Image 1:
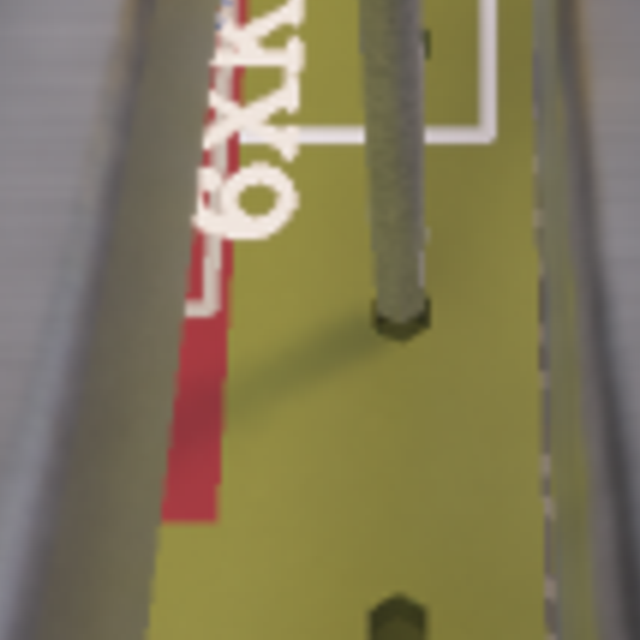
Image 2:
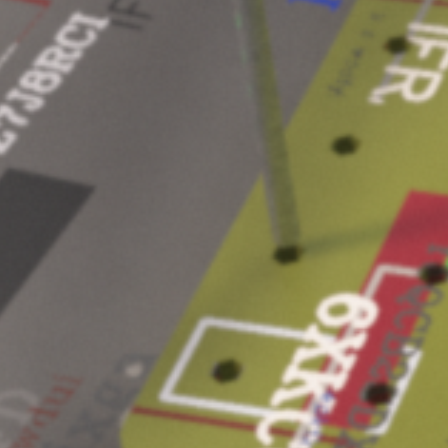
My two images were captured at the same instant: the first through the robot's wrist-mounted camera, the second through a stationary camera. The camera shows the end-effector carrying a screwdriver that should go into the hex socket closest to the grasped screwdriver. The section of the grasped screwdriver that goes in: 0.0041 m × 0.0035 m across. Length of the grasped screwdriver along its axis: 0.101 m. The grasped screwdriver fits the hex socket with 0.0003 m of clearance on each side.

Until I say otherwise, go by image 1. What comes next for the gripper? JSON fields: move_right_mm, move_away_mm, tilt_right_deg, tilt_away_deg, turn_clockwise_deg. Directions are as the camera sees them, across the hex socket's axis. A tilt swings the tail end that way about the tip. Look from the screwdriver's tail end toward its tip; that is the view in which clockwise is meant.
{"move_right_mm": 0.0, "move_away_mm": 0.2, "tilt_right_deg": 0, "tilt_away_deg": 0, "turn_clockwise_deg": 0}
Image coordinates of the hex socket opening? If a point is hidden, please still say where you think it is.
(400, 313)
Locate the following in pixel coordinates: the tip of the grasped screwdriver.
(400, 300)
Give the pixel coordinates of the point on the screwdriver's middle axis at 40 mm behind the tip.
(390, 22)
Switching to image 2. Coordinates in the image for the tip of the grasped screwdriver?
(287, 239)
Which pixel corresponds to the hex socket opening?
(289, 253)
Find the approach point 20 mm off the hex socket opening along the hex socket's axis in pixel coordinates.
(272, 152)
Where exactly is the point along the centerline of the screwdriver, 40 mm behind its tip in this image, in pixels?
(253, 31)
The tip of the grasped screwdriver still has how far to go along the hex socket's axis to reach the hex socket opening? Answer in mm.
2.6 mm
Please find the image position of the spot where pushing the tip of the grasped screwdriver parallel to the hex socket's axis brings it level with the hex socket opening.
(289, 252)
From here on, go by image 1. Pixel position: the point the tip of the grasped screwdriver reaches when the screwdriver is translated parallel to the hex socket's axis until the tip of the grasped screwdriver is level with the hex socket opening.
(400, 315)
